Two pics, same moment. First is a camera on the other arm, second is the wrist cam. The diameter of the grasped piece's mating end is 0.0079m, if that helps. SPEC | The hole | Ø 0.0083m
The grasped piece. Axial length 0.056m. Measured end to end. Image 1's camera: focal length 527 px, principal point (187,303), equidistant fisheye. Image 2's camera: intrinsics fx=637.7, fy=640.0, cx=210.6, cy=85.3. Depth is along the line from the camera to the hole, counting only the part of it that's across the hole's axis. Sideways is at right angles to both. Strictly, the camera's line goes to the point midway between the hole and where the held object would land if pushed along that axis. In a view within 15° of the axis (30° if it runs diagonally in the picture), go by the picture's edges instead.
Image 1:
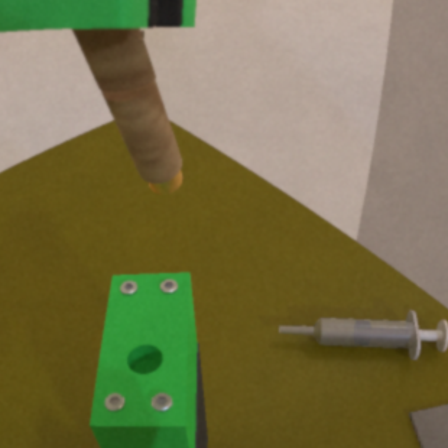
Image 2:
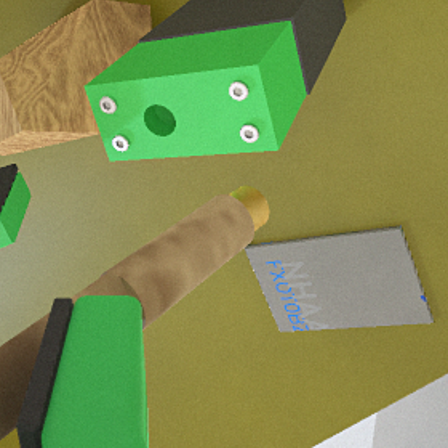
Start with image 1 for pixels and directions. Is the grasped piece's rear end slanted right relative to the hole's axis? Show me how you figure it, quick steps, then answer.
Leading end at (165,180)
30 mm back along its center line: (130,91)
If it were straight, that would be at (151,61)
The difference has a component of 25.9 px left
At about 5.24 px/mm, that's 25.9 / 5.24 = 4.9 mm
Its rear end leans asin(4.9 / 30) = 9° that way, so its leading end points right
Final answer: No

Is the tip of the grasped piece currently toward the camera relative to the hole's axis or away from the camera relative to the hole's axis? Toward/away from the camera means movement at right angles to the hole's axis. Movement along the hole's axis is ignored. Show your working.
Image 1: leading end at (165,180), hole at (144,359)
Image 2: leading end at (252,204), hole at (159,120)
Let g be the gap along the axis, d the offset away from image 1's camera, and s the offset to the right in image 1
s ≈ 11.6 mm
In image 1 it looks 38.4 mm out along the axis: 0.59 g + 0.81 d - 0.07 s = 38.4
In image 2 it looks 0.0 mm out along the axis: 0.6 g - 0.72 d + 0.35 s = 0.0
Solving: g = 27.4 mm, d = 28.5 mm
Final answer: Away

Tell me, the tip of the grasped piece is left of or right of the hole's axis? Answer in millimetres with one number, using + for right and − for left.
+11.6

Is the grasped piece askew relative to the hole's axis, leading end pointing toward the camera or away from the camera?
Away
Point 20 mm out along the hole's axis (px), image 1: (131,302)
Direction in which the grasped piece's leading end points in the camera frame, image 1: [0.18, 0.36, 0.91]
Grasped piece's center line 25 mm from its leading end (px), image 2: (157,275)
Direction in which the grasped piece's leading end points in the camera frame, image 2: [0.64, -0.31, 0.71]
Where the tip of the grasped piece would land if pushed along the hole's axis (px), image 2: (287,134)
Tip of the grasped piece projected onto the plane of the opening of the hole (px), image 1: (176,265)
